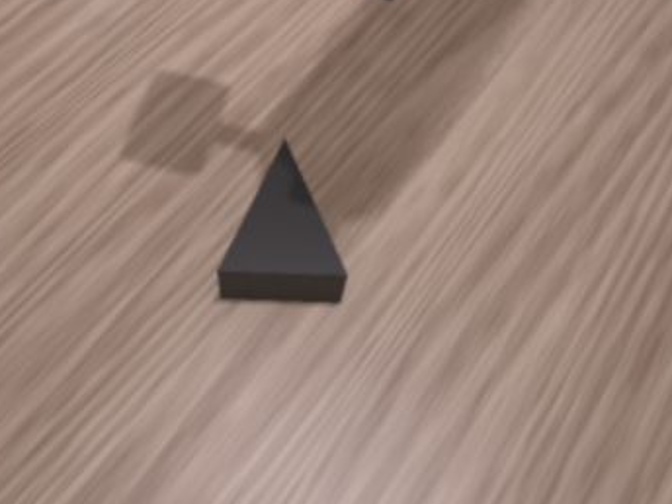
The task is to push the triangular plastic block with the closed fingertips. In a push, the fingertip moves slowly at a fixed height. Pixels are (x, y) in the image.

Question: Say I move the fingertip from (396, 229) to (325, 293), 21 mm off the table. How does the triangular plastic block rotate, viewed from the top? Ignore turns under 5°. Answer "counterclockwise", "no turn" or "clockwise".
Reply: clockwise
